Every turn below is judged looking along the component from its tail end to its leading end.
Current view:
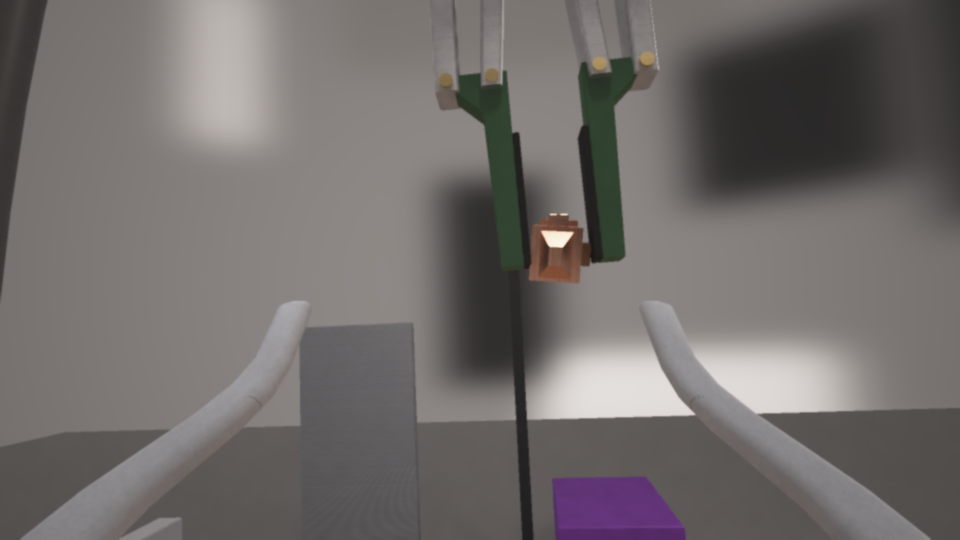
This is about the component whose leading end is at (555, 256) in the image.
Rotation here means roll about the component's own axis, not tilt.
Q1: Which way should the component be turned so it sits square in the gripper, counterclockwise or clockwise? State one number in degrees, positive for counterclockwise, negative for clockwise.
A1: -8
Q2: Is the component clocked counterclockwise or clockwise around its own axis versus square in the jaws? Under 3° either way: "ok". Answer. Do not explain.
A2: Counterclockwise
